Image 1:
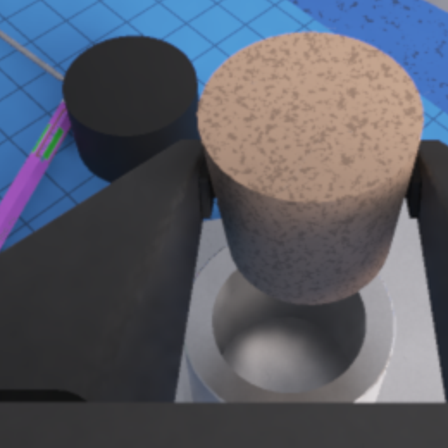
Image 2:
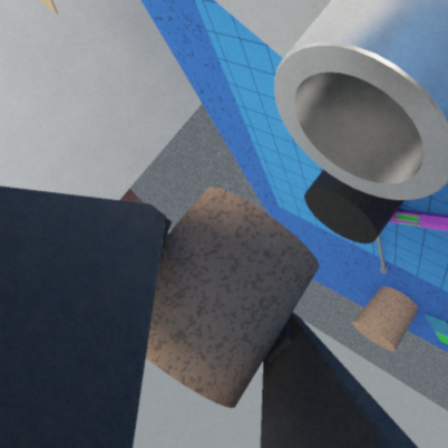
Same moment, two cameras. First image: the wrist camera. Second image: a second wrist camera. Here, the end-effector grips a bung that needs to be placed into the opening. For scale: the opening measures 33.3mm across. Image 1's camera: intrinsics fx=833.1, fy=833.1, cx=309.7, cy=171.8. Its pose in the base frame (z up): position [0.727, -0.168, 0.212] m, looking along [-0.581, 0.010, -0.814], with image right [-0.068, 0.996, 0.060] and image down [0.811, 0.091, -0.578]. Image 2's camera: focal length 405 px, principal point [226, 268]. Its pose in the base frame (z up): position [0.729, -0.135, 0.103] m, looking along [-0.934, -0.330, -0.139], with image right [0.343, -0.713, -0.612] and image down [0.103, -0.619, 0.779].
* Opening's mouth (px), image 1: [289, 318]
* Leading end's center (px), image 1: [309, 231]
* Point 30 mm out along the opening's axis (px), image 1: [296, 247]
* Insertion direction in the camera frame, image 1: [-0.06, 0.58, 0.81]
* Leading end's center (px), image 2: [260, 230]
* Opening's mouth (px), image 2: [353, 133]
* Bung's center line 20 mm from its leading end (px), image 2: [208, 303]
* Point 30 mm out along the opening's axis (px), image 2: [276, 233]
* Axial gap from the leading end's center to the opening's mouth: 31 mm
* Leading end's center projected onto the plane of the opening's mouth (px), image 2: [339, 129]
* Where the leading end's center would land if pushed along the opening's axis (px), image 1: [300, 305]
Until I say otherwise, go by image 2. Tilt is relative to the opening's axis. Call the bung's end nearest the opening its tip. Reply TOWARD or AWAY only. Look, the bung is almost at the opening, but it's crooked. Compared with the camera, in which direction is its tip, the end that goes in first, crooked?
TOWARD
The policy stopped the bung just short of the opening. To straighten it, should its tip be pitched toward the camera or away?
Its tip should be pitched away from the camera.
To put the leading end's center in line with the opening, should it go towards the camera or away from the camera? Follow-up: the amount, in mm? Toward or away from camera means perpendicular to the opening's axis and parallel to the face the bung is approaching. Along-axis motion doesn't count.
2 mm towards
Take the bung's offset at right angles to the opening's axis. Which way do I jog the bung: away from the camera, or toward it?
toward
